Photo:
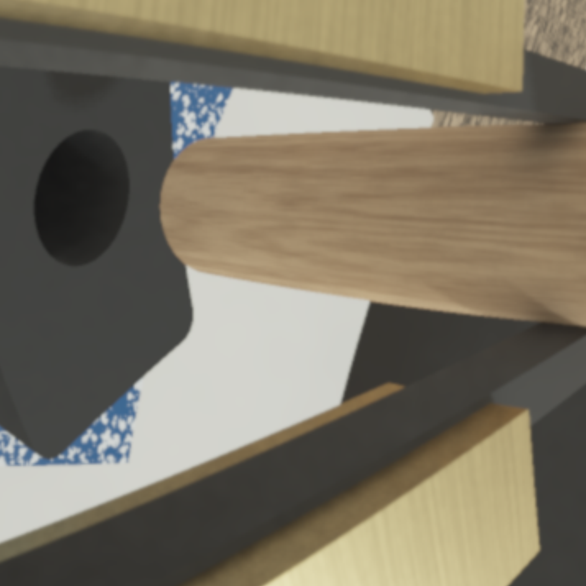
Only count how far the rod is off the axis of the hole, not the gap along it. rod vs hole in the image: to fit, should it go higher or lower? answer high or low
low
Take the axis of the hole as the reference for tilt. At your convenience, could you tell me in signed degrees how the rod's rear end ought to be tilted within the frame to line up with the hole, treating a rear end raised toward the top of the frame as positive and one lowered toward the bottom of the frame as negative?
-7°
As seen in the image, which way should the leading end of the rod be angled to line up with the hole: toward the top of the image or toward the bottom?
top
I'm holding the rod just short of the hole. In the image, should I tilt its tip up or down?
Up
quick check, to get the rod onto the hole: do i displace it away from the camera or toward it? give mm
away from the camera, 3.5 mm
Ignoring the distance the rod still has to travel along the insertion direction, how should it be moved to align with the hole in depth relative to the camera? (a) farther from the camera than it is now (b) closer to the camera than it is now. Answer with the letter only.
a
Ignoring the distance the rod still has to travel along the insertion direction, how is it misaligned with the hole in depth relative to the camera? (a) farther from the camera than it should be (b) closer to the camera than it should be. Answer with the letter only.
b
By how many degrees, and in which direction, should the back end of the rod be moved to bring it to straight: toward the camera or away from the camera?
18°, away from the camera
